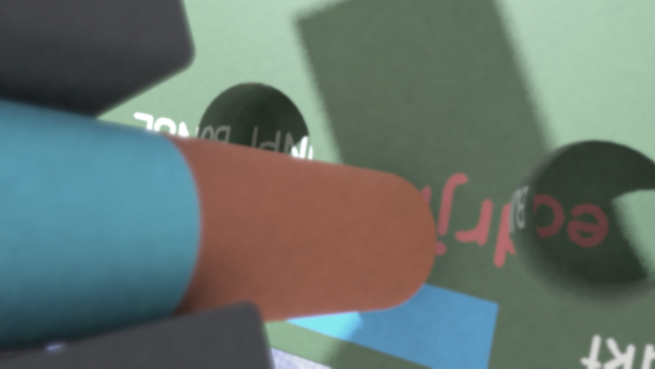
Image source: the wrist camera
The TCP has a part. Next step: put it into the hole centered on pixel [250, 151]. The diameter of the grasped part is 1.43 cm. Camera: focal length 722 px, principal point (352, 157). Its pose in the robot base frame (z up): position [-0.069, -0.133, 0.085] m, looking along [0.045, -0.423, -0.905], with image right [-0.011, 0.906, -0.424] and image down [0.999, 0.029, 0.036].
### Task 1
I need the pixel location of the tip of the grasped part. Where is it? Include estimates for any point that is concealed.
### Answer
(377, 240)
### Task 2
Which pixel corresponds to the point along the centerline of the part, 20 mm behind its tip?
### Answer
(248, 235)
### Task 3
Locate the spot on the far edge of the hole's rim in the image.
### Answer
(195, 162)
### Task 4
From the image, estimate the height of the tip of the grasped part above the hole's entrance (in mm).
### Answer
1.5 mm
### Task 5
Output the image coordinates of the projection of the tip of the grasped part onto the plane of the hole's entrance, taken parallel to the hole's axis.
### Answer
(382, 238)
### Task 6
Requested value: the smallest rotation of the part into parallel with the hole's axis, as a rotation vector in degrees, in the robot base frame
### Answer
[-9, 8, 0]
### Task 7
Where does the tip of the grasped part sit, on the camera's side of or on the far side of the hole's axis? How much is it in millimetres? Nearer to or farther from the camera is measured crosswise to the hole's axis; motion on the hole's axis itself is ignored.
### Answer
camera's side, 14.6 mm
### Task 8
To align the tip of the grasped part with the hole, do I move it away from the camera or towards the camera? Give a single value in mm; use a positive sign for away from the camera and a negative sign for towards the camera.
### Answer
14.6
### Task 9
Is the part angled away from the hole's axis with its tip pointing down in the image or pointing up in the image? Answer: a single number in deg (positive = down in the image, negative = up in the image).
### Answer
10.0
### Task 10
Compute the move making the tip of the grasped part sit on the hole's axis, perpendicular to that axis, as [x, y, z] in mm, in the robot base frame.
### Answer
[-8.9, -16.7, 0.0]
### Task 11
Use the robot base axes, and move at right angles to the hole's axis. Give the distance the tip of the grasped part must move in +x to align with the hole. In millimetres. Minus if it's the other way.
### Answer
-8.9
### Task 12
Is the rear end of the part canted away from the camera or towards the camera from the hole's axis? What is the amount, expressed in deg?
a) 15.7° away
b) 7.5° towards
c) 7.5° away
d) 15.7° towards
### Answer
c
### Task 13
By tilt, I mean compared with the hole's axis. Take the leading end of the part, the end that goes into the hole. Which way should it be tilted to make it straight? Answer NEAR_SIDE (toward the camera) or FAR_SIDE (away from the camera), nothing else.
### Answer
FAR_SIDE
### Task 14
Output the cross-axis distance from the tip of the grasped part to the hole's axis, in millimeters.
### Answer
18.9 mm
